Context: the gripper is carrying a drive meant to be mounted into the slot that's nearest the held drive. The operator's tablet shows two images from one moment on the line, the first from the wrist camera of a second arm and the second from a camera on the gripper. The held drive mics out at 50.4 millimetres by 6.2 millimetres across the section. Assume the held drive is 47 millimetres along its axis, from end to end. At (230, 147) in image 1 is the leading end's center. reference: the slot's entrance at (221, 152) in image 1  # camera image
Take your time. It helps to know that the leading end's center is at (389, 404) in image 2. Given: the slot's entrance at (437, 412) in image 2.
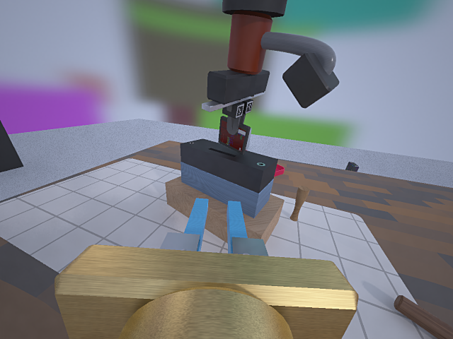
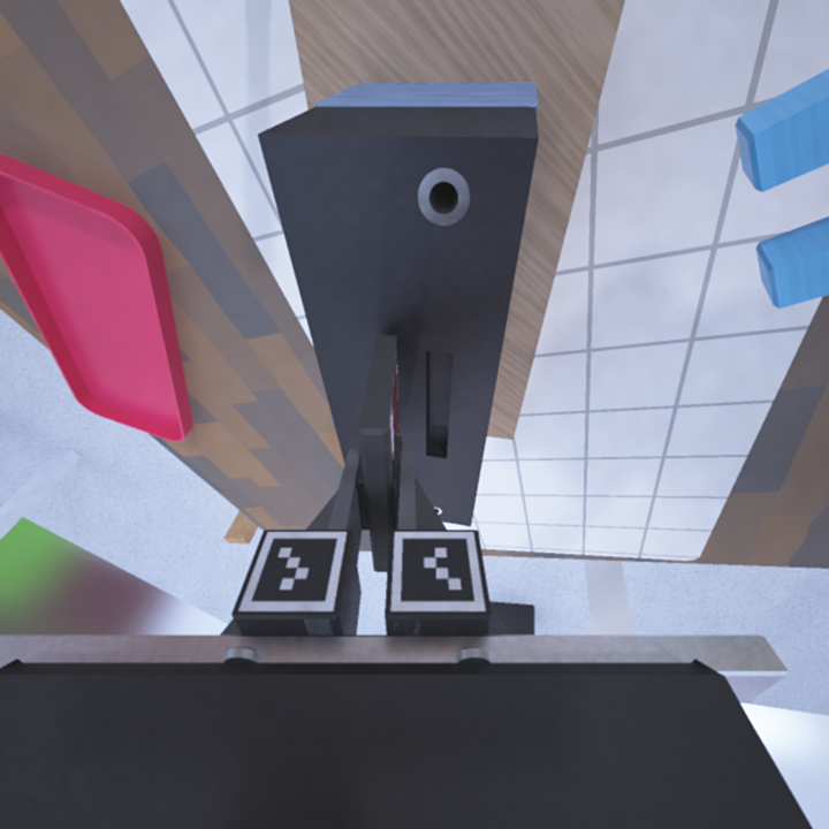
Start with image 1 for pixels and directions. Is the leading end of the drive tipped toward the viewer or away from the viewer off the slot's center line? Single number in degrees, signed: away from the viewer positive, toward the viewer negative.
15

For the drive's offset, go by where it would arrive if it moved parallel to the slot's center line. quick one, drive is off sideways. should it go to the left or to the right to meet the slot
to the left

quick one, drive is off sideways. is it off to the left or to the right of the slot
to the right

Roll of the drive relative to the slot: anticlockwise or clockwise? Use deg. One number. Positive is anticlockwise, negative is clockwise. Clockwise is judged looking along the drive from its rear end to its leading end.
0

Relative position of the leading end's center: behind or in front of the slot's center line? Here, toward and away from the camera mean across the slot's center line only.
behind

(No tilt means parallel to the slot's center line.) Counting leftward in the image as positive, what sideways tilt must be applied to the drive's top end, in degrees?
3°

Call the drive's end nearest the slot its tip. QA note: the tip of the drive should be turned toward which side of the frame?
Right
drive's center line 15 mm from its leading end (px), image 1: (232, 140)
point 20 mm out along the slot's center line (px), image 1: (222, 140)
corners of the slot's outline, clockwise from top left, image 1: (207, 148), (210, 147), (236, 155), (233, 157)
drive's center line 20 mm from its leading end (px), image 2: (386, 442)
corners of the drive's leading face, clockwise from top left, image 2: (379, 337), (393, 337), (397, 457), (386, 457)
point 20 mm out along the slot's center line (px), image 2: (428, 456)
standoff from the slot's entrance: 6 mm
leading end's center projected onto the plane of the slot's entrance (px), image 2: (393, 392)
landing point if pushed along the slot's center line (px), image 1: (230, 151)

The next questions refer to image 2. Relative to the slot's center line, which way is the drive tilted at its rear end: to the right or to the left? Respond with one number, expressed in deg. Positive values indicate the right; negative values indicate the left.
9
